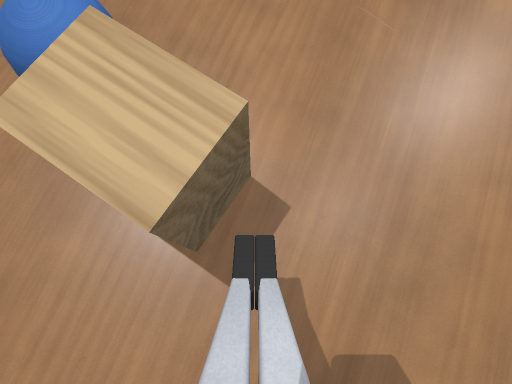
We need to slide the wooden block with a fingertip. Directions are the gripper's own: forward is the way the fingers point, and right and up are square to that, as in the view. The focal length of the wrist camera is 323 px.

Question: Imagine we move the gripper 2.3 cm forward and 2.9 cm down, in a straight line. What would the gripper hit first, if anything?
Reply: Nothing
